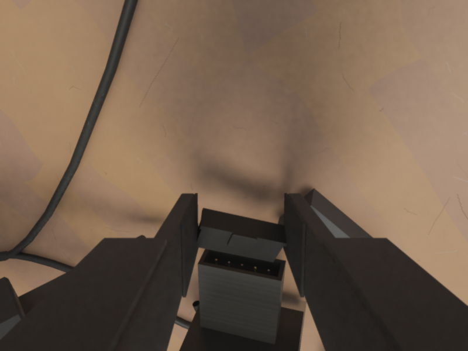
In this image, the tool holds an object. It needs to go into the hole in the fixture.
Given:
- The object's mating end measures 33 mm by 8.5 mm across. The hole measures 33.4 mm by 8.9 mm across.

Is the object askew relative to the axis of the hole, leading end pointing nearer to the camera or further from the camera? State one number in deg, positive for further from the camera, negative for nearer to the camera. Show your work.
Leading end at [234, 246]
10 mm back along its center line: [241, 232]
If it were straight, that would be at [235, 227]
The difference has a component of 3.4 px nearer to the camera
At about 1.59 px/mm, that's 3.4 / 1.59 = 2.1 mm
Its rear end leans asin(2.1 / 10) = 12° that way, so its leading end points further from the camera
Answer: 12
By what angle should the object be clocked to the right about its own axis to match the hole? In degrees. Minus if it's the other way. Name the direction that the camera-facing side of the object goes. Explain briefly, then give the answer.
Across its leading end, its midline runs from [195, 238] to [272, 254]
Matched to the hole, that would run from [198, 230] to [271, 262]
So it's rolled about 15° to the right
Answer: -15
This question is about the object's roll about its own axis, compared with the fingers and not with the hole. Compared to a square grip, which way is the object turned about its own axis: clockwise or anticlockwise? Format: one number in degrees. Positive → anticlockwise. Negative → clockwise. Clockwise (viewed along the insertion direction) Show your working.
Across its leading end, its midline runs from [195, 238] to [272, 254]
Square in the fingers, that would run from [195, 239] to [272, 252]
So it's rolled about 2° clockwise
Answer: -2
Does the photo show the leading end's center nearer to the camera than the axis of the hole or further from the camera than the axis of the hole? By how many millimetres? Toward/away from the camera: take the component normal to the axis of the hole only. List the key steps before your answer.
Leading end at [234, 246], hole at [242, 262]
Gap along the axis ≈ 13.5 mm
Pushed straight in, it lands at [234, 270]
Its miss has a component of 8.3 px nearer to the camera
Scale that way ≈ 1.63 px/mm
Offset = 8.3 / 1.63 = 5.1 mm
Answer: nearer, 5.1 mm
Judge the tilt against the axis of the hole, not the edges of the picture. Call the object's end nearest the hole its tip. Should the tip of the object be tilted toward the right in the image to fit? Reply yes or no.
yes
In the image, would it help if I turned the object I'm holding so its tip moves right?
Yes
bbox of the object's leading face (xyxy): [194, 230, 272, 262]
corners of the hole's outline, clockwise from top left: [209, 248], [281, 262], [277, 276], [203, 261]
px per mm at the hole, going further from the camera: 1.6
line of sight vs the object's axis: 39°
